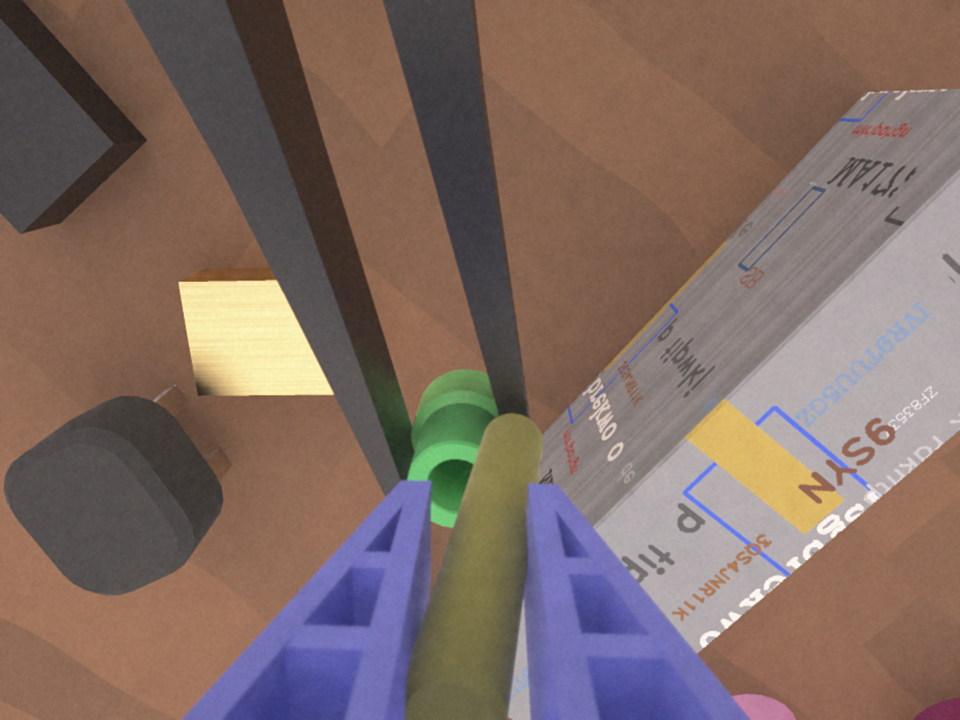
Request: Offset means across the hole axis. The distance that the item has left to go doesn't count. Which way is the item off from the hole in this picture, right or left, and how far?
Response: Right, 7.6 mm
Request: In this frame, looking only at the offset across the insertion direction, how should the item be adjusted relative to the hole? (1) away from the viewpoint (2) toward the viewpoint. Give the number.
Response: 1
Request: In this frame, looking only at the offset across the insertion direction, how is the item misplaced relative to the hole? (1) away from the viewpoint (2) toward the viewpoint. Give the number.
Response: 2
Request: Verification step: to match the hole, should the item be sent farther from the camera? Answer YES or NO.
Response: YES
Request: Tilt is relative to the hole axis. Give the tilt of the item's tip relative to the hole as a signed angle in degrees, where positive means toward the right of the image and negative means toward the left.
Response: +6°
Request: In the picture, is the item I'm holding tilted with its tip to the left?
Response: No
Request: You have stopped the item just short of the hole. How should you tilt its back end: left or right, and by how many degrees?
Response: Right, 6°
